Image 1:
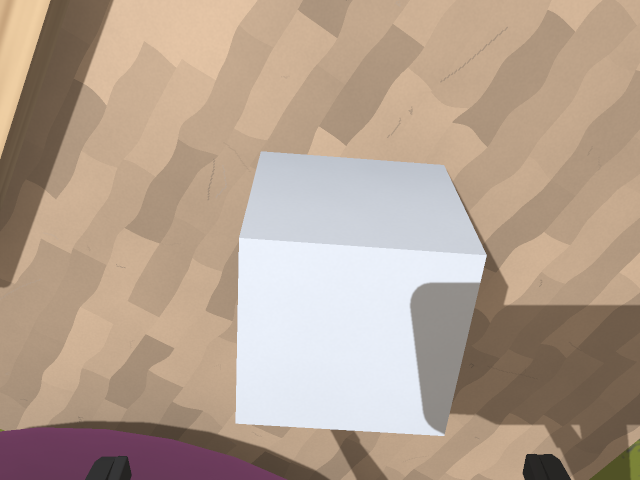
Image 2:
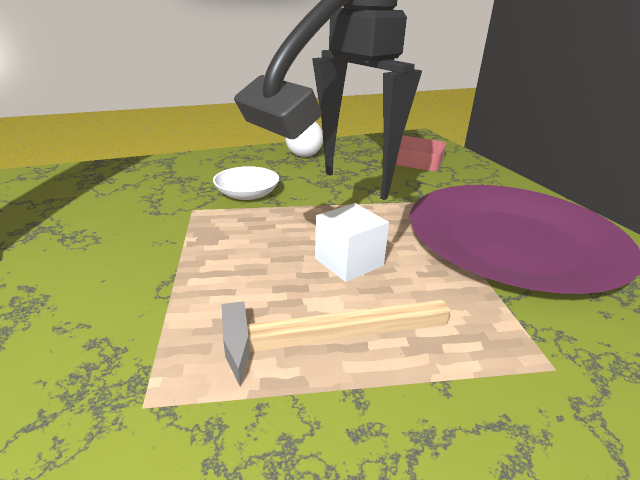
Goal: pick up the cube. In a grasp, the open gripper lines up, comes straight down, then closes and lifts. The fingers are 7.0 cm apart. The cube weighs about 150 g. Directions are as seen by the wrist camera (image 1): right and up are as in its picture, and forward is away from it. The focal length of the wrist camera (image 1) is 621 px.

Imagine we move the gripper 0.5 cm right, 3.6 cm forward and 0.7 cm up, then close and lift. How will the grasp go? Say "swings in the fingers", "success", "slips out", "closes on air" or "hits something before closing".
closes on air

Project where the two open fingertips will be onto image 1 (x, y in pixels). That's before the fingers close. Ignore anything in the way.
(198, 379) and (494, 377)

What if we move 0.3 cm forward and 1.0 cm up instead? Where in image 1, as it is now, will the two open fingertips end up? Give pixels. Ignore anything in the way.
(135, 403) and (518, 401)
